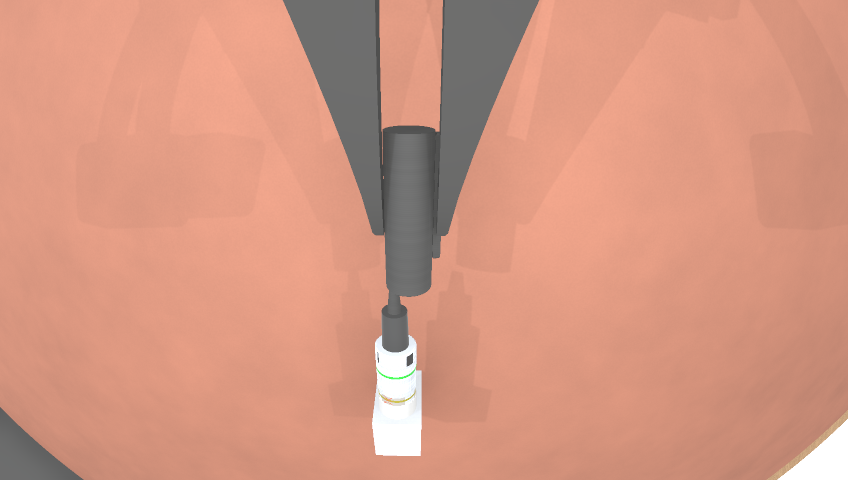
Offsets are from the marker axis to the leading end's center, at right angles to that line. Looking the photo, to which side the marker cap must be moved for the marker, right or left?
Left

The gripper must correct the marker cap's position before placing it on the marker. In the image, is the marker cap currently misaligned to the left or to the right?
To the right

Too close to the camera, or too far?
Too close.
